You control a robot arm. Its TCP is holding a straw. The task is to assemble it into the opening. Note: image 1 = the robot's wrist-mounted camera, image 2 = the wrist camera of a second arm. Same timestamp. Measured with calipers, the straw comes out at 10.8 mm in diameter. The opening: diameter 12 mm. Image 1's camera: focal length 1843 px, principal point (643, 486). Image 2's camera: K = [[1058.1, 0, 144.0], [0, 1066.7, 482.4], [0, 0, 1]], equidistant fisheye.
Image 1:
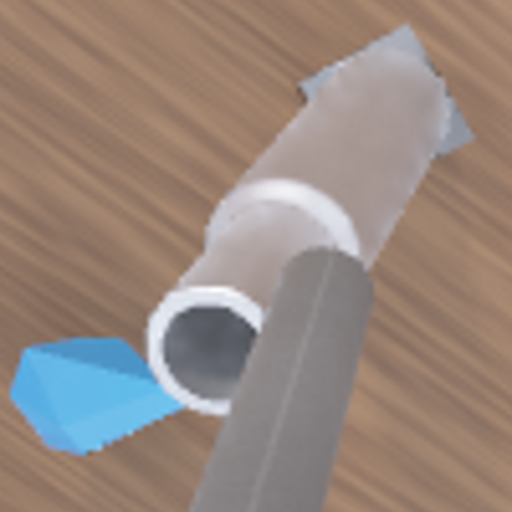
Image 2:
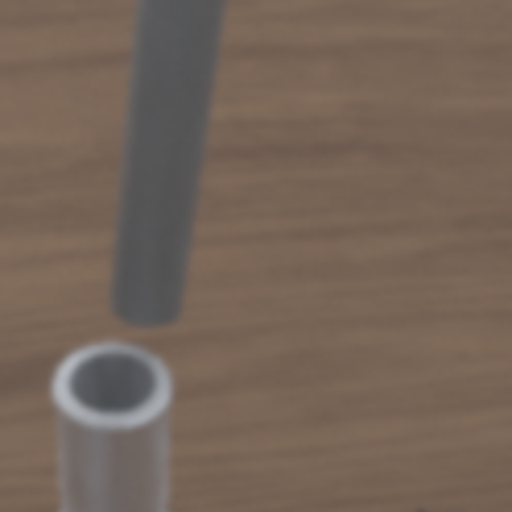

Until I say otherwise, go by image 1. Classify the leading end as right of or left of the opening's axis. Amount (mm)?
right, 13.7 mm
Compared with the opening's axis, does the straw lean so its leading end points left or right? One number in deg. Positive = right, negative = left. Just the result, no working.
-6
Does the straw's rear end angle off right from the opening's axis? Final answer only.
yes
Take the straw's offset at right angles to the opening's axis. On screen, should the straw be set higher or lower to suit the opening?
lower
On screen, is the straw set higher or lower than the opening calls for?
higher
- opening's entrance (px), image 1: (213, 353)
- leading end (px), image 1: (326, 292)
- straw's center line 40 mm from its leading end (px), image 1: (279, 443)
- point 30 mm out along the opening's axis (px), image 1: (133, 464)
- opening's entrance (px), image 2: (112, 382)
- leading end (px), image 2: (145, 304)
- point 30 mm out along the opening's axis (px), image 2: (110, 197)
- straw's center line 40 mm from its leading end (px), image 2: (175, 47)
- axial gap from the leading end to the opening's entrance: 0.7 mm
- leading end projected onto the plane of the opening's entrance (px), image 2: (145, 308)
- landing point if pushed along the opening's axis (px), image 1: (327, 290)
